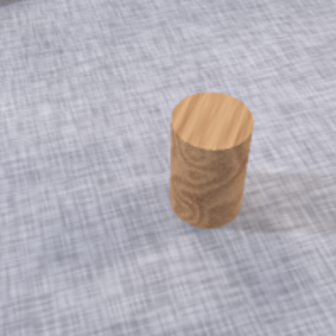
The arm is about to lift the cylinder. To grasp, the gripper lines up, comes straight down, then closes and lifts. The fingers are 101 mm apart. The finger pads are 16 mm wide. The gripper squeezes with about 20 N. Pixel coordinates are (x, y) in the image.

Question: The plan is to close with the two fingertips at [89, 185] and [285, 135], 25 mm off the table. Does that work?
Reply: Yes.
